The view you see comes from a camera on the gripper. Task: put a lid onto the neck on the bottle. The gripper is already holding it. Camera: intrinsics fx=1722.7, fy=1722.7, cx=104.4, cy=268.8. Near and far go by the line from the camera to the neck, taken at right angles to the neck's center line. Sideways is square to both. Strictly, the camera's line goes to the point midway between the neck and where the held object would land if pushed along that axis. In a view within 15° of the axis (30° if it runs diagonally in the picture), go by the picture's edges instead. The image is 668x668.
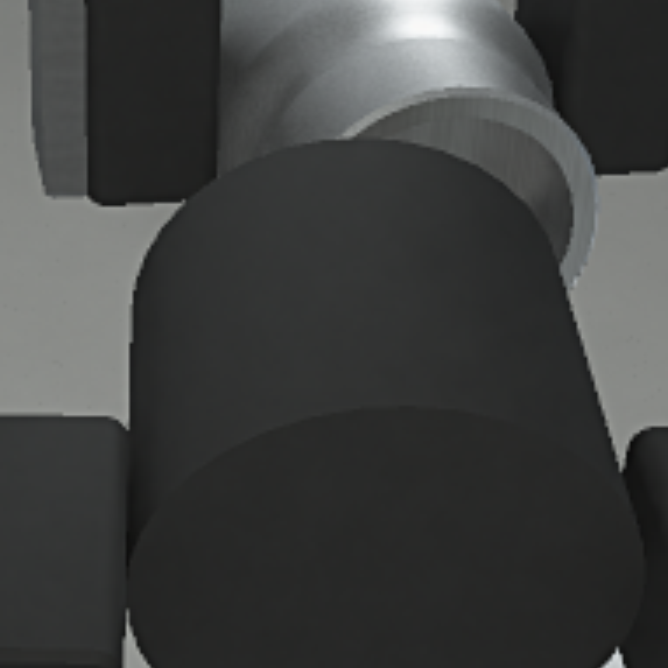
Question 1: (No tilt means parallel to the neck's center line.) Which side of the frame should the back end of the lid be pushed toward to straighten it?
Right
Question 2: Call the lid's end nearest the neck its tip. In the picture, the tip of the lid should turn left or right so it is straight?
left
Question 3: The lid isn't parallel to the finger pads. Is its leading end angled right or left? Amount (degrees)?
0.0°
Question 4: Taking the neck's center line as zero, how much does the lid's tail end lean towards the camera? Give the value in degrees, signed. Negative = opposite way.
-2.5
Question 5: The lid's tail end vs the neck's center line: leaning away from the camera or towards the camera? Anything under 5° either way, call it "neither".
neither
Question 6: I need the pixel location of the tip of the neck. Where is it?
[443, 239]
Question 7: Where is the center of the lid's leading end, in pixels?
[344, 314]
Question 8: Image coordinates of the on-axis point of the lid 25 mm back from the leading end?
[381, 589]
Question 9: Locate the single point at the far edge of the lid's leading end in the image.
[424, 452]
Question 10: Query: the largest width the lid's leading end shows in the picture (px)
429 px
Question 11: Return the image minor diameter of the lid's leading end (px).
330 px
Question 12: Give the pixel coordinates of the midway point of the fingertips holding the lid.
[368, 506]
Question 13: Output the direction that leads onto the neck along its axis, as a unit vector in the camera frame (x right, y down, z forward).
[-0.12, -0.50, 0.86]
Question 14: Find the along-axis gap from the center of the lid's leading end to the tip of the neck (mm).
3 mm
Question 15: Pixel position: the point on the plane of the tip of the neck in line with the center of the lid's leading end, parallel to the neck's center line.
[333, 292]
